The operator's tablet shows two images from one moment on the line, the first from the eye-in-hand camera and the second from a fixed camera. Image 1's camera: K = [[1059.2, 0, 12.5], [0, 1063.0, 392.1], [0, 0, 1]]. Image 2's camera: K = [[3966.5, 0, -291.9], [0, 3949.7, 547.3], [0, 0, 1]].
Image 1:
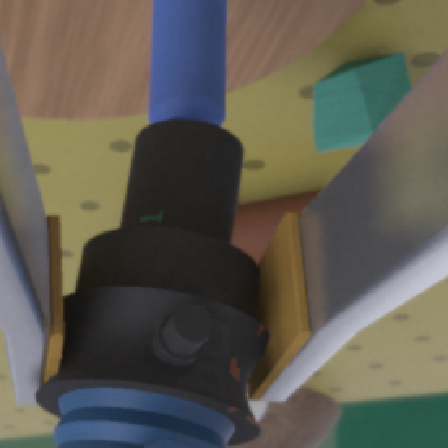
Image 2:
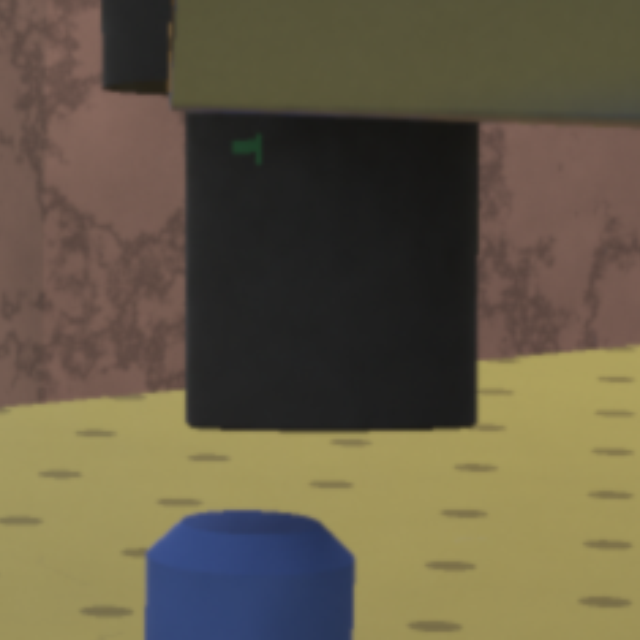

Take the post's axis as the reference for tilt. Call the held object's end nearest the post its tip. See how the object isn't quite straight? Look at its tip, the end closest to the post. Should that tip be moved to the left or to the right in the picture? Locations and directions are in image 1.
Left

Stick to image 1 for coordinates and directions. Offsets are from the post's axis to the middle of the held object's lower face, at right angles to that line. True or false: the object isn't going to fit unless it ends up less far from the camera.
False
